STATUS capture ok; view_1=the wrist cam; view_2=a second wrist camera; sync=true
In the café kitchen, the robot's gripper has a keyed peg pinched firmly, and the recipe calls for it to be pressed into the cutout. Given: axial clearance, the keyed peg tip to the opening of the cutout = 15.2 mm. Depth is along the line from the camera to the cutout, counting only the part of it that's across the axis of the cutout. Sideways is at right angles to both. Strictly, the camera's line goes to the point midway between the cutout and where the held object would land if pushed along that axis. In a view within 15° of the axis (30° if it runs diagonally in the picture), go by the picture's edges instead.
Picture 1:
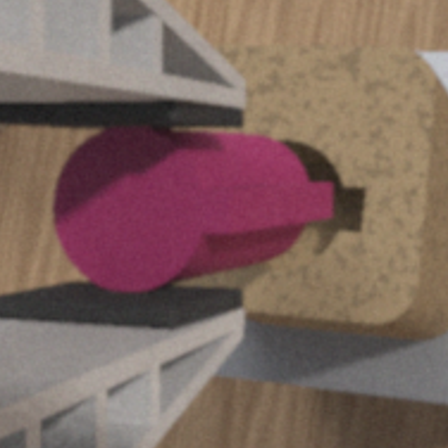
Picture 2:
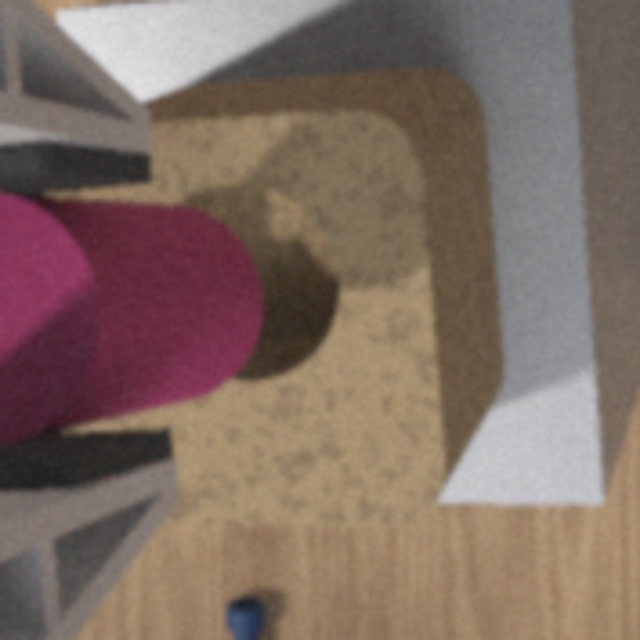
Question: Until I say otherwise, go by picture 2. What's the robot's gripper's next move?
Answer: Tilt the keyed peg's tail end 12° down in the image, pivoting on its tip. Turn it 2° clockwise, as seen from its tail end. Shift the keyed peg 1 mm right and 2 mm down in the image. Then push it straight in.
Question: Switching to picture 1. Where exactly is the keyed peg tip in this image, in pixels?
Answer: (248, 198)
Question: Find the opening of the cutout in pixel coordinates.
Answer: (280, 204)
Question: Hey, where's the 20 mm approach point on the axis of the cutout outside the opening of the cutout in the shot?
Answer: (227, 174)
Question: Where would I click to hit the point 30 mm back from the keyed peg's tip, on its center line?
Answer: (139, 207)
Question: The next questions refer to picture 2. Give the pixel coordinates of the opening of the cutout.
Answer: (241, 283)
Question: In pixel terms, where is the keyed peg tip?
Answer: (168, 303)
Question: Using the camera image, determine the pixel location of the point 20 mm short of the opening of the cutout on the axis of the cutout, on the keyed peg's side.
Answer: (163, 342)
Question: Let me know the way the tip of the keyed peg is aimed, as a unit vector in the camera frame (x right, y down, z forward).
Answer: [0.36, 0.01, 0.93]
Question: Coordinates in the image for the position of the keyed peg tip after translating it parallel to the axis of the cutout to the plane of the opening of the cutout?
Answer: (226, 262)
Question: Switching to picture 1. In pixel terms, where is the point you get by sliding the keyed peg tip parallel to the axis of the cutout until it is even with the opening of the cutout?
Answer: (287, 219)
